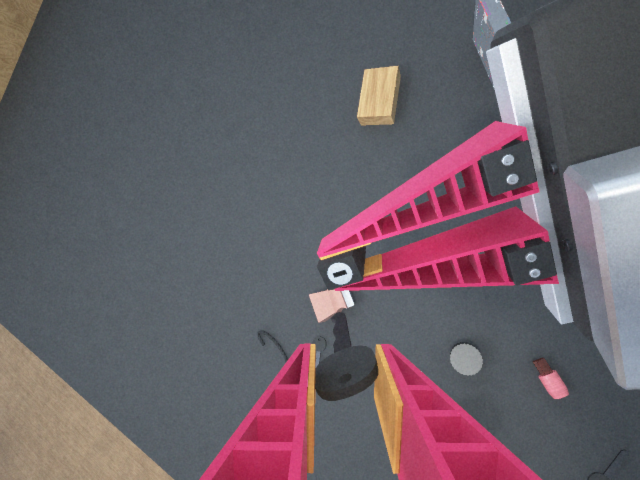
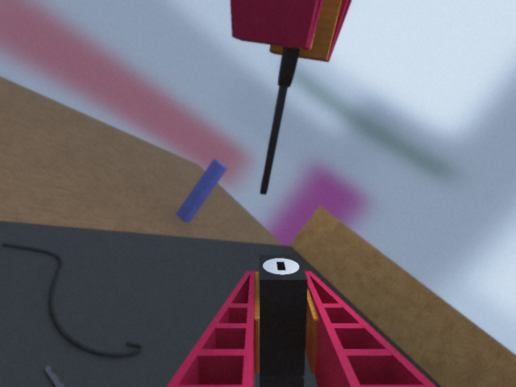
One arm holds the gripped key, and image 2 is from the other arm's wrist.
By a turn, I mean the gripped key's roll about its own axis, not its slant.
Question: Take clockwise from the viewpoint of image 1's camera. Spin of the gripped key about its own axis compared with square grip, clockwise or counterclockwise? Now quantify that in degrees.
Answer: 23° counterclockwise
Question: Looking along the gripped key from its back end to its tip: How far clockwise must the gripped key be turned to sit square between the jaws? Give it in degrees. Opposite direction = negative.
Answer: 23
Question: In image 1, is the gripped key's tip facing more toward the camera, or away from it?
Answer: away
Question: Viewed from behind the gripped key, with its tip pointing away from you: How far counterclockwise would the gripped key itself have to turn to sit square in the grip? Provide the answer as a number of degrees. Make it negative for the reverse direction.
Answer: -23
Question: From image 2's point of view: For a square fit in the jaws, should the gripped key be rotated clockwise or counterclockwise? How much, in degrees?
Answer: 23° clockwise
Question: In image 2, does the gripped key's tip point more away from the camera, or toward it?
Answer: away
